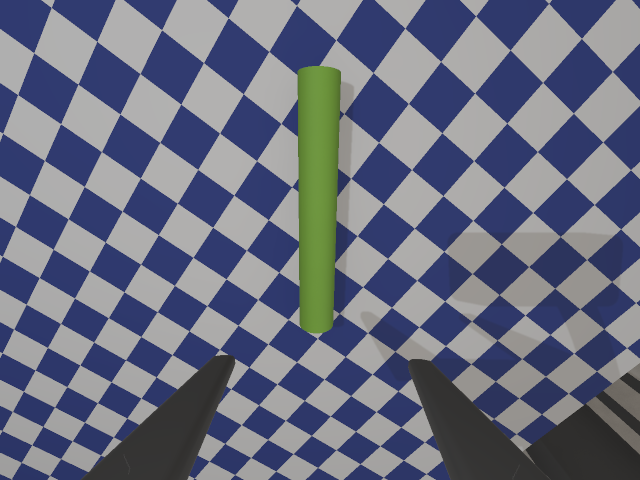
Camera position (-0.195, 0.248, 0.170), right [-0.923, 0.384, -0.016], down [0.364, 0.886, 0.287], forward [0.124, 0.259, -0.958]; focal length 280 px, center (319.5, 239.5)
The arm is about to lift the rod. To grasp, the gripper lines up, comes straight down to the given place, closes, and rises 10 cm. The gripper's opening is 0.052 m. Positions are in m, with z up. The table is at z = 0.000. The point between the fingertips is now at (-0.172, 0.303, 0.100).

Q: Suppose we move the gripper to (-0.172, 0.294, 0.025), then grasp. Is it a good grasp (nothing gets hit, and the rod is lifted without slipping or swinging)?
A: No
